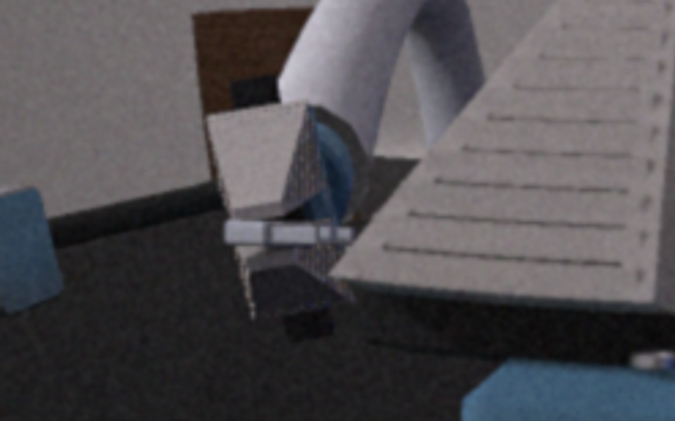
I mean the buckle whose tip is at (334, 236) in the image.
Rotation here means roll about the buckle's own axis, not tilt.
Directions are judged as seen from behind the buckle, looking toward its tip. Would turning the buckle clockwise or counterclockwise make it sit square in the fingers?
Clockwise
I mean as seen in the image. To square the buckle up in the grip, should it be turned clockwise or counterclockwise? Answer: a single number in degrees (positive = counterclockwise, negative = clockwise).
16
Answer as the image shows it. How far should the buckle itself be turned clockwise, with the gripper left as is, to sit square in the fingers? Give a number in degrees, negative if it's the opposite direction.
-16
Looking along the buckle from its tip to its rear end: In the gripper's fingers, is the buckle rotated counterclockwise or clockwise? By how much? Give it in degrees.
16 degrees clockwise
